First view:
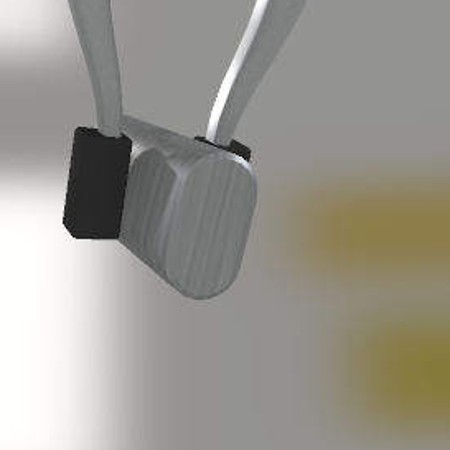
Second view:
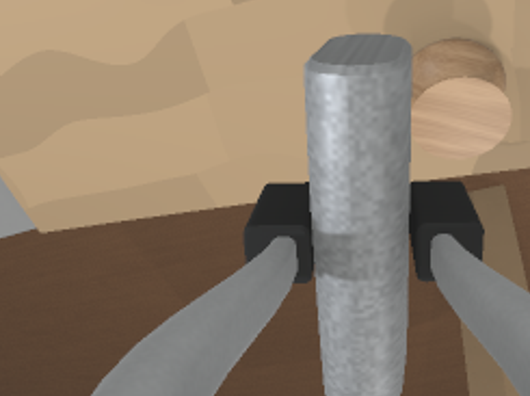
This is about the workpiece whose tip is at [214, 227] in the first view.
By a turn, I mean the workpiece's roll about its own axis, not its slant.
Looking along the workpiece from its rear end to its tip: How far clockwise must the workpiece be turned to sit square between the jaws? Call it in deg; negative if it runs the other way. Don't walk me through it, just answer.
7
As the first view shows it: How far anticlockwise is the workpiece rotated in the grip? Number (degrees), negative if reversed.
-7
